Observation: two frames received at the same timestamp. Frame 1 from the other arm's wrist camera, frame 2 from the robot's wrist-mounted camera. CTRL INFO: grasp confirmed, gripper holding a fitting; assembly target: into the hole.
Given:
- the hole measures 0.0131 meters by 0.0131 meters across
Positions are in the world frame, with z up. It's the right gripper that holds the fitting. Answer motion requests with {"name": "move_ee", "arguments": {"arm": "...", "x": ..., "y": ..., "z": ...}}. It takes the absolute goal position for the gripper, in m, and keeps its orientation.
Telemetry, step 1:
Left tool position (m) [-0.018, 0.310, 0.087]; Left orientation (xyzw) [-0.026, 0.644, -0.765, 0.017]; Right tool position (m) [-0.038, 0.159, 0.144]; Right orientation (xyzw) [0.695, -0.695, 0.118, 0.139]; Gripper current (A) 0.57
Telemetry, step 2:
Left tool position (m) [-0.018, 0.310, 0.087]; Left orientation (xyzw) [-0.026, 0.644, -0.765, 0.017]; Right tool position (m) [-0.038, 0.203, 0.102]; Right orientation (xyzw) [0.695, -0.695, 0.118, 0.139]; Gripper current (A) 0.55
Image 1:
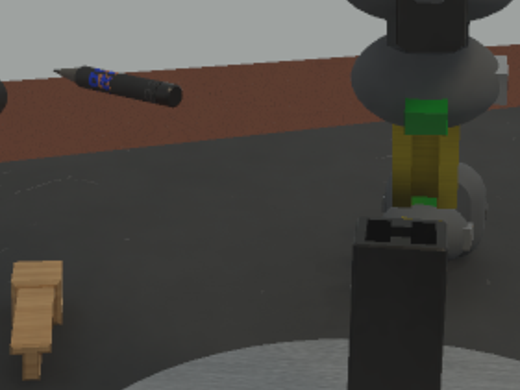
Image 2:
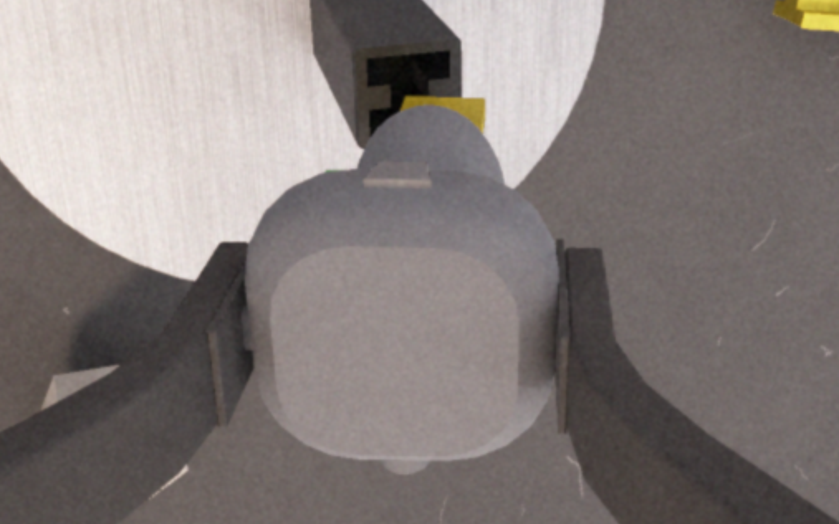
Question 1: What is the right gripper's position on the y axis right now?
0.203 m
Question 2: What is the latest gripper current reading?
0.55 A
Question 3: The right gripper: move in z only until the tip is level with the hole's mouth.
{"name": "move_ee", "arguments": {"arm": "right", "x": -0.038, "y": 0.203, "z": 0.095}}
